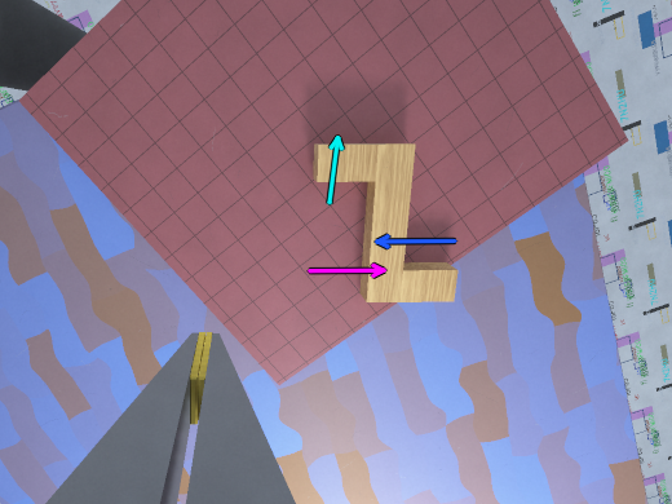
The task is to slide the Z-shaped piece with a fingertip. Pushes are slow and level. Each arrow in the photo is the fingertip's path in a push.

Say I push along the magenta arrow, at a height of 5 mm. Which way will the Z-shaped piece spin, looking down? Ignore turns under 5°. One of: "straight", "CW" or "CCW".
CCW
